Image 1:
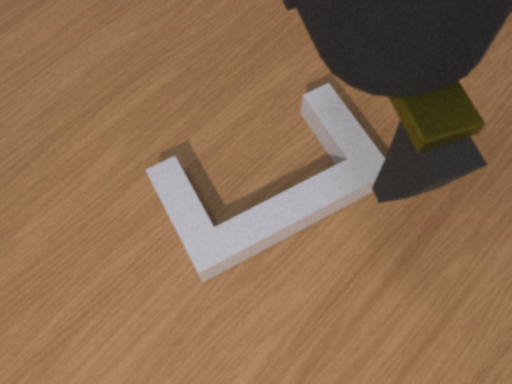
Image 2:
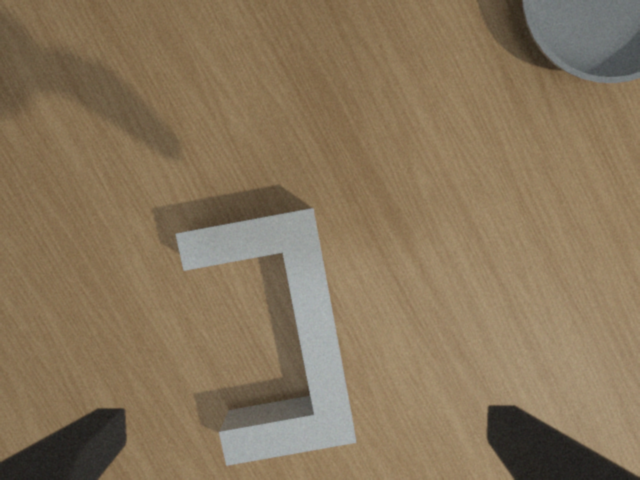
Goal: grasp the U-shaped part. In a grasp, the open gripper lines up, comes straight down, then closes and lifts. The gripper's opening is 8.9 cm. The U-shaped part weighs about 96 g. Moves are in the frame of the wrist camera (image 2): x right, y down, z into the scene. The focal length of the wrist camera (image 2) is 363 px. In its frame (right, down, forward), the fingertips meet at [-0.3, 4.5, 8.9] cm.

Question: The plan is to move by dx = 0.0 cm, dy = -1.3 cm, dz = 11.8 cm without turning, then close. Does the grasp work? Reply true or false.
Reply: true
